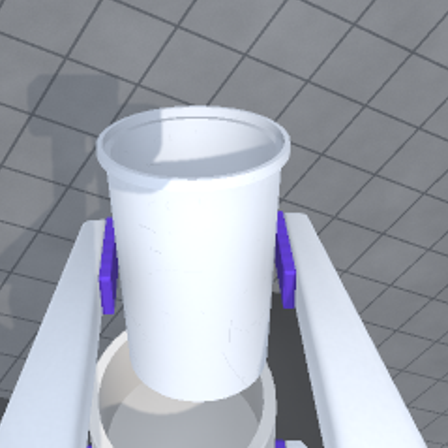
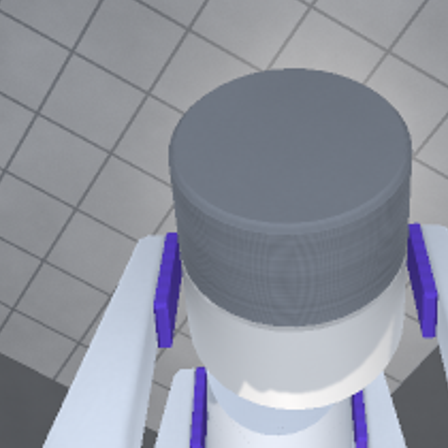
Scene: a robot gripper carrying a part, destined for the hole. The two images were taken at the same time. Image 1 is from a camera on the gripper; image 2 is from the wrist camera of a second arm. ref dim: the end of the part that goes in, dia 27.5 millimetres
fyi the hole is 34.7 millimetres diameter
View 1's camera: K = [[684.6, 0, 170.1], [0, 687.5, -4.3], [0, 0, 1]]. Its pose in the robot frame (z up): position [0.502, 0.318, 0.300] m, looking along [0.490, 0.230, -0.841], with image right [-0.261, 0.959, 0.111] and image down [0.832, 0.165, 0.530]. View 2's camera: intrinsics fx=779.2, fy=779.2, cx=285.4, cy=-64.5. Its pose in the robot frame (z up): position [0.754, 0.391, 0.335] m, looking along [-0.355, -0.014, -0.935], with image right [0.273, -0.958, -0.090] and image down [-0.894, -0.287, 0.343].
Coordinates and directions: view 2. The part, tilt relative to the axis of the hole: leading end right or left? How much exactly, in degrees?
0 degrees
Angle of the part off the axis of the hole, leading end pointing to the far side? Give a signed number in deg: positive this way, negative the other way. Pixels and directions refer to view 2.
-17
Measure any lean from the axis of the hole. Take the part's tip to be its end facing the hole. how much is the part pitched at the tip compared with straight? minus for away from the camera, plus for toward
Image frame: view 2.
+17°
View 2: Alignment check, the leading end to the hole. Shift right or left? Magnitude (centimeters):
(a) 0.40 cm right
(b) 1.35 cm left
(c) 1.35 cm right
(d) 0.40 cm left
a
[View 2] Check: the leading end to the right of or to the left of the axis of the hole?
Left
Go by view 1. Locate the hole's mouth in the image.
(180, 391)
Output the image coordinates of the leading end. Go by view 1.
(198, 349)
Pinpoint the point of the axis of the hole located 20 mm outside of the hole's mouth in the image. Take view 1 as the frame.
(177, 327)
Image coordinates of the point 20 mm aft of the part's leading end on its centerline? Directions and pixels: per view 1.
(195, 258)
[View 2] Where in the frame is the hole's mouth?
(295, 306)
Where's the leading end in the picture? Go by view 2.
(277, 354)
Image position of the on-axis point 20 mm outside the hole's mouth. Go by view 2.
(298, 376)
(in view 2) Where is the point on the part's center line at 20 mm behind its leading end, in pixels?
(278, 389)
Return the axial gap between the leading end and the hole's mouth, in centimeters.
1.31
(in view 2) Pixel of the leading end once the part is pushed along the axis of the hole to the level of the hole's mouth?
(274, 307)
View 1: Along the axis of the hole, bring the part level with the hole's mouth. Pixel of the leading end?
(199, 391)
